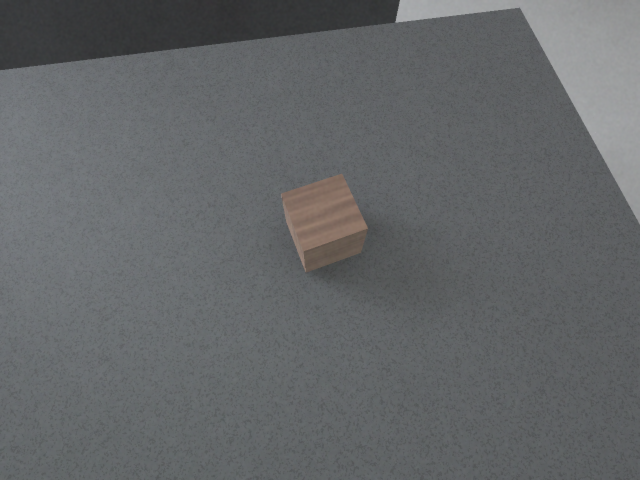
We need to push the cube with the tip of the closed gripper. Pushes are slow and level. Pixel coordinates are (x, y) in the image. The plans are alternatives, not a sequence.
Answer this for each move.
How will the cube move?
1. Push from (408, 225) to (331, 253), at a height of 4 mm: It slides, and turns clockwise by about 30° (seen from above).
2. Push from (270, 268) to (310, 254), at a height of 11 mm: It slides, and turns counterclockwise by about 10° (seen from above).
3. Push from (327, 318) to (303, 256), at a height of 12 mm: It slides, and turns clockwise by about 25° (seen from above).
